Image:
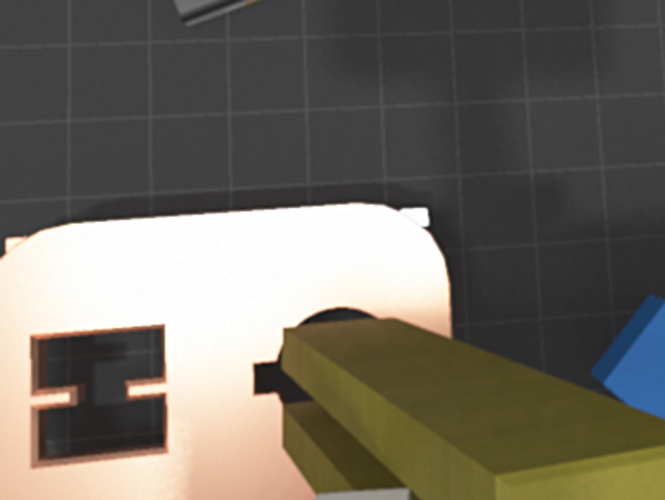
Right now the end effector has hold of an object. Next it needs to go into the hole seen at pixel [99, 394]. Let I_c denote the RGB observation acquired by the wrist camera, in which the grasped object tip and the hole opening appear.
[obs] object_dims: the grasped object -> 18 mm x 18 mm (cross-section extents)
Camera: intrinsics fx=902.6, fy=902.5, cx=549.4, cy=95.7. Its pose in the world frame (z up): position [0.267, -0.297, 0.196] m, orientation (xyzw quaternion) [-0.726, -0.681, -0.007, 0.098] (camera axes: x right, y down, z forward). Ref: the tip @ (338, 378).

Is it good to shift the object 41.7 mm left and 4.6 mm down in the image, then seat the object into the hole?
No. Tilt the object's rear end 17° left, pivoting on its tip. Then make that move, and push it straight in.
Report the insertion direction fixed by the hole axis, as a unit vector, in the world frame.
[0.00, 0.00, -1.00]
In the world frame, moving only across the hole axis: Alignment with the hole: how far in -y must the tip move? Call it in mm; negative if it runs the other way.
+42.0
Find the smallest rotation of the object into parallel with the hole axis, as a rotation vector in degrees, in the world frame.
[17, -2, 0]
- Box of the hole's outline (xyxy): [35, 329, 162, 461]
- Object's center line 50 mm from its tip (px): (439, 453)
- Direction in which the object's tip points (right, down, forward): [-0.43, 0.11, 0.90]
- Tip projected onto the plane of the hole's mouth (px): (347, 361)
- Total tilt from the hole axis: 17°
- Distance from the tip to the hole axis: 42.0 mm
